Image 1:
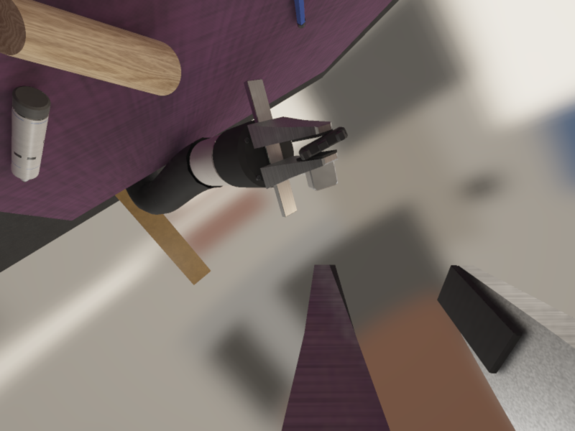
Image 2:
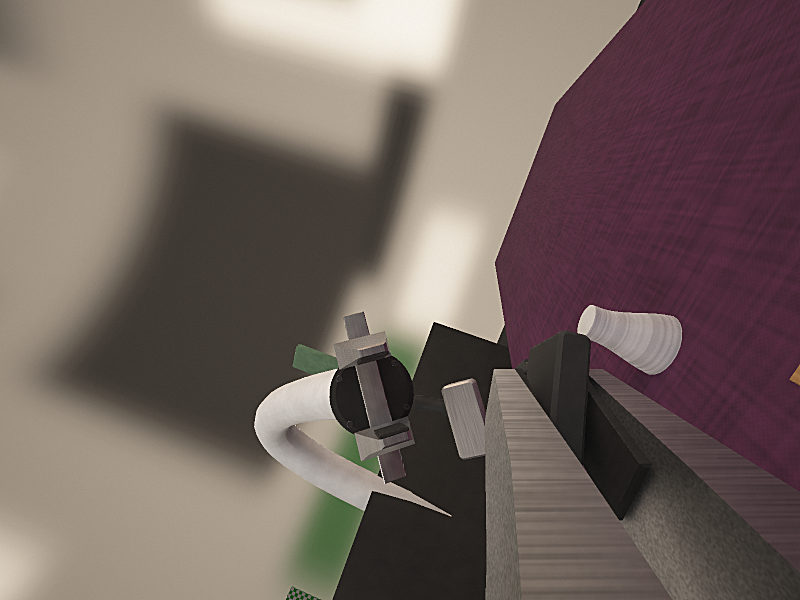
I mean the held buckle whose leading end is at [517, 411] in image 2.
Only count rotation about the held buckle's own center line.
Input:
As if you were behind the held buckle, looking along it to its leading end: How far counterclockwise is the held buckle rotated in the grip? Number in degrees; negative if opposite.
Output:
-14
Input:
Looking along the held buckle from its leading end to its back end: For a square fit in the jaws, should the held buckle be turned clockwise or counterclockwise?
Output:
clockwise
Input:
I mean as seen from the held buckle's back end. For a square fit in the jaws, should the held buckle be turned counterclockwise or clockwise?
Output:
counterclockwise
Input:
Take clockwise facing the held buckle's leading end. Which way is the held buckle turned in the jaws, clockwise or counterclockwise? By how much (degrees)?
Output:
counterclockwise, 14°
